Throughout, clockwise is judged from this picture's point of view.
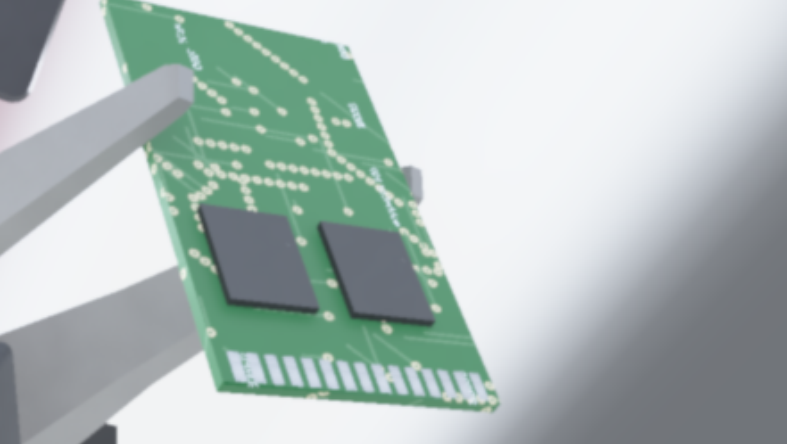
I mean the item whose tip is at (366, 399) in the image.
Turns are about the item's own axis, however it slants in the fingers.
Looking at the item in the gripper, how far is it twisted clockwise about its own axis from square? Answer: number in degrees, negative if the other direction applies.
-13
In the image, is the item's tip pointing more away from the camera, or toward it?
toward
